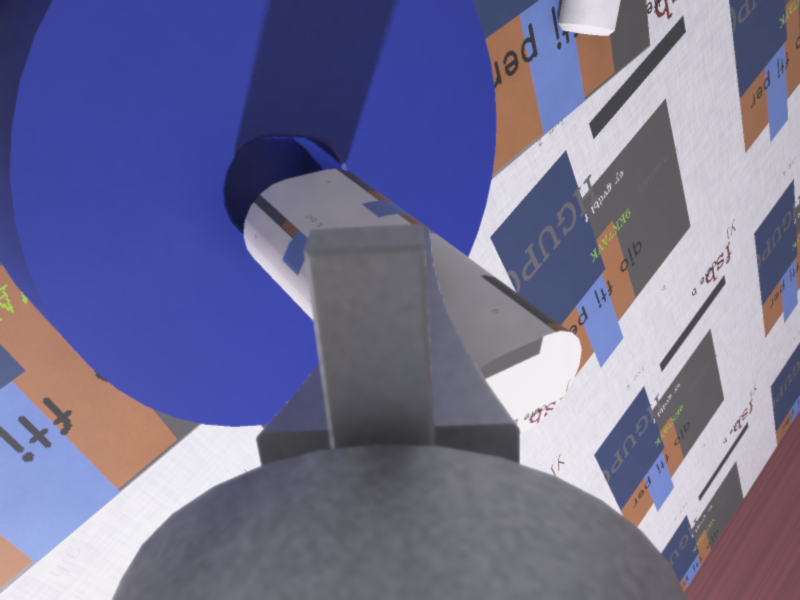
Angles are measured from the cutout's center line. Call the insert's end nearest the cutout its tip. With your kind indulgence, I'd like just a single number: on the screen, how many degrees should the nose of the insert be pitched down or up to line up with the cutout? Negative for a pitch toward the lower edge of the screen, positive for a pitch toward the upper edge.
-12°
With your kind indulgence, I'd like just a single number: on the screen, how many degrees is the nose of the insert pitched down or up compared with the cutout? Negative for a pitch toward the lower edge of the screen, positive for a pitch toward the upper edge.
+12°
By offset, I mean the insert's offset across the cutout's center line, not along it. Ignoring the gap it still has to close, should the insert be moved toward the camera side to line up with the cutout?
No
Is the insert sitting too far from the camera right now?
No
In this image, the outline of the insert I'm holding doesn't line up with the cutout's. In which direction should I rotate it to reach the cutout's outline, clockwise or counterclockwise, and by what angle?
Clockwise, 14°.
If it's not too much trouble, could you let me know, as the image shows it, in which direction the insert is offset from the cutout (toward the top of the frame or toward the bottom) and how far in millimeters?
Toward the bottom of the frame, 6.1 mm
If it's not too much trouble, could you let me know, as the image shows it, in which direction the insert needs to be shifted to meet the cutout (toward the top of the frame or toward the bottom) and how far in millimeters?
Toward the top of the frame, 6.1 mm
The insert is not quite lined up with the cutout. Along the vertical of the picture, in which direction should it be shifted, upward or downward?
Upward
